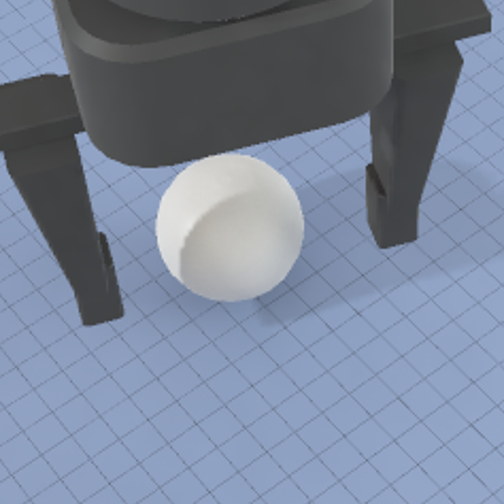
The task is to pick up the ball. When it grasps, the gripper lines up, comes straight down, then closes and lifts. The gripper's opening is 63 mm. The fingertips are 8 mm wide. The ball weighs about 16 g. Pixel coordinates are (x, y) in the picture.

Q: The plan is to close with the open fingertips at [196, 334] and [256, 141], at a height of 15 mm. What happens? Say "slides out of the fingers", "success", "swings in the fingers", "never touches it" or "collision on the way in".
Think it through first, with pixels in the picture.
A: Way in: clear.
The fingers overlap it by 22 mm from their tips.
Width at the pads: 36 mm
Once gripped, the pads press on it head-on.
Weight: about 16 g
Center of mass: [230, 227], 1 mm horizontally from the middle of where it's gripped
The pads can hold that.
Answer: success
